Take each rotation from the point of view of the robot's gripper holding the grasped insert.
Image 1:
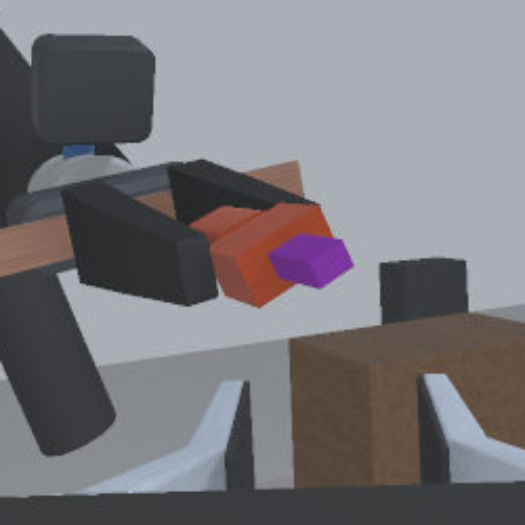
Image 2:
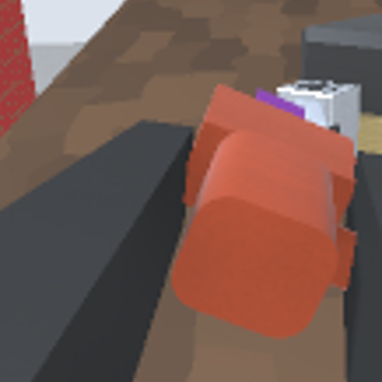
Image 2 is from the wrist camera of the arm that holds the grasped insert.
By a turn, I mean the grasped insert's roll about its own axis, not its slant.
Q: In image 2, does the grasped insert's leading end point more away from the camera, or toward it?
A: away
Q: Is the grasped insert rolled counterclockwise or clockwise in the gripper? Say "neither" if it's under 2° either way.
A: clockwise
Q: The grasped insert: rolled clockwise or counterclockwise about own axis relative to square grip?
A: clockwise
